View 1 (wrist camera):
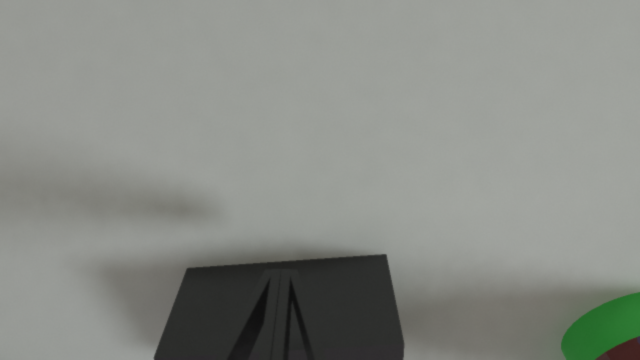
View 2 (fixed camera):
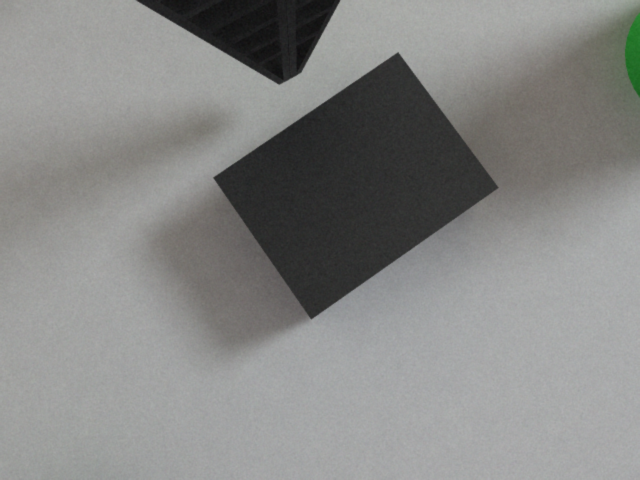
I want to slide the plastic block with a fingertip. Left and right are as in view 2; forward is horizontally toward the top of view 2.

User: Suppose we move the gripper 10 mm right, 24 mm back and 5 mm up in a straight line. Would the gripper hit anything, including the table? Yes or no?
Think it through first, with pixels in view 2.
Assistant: Path of the gripper's tip: (283, 66) to (314, 135)
Height above the table: 25 mm to 30 mm
After 15 mm, a finger hits the plastic block at (322, 103).
Answer: Yes
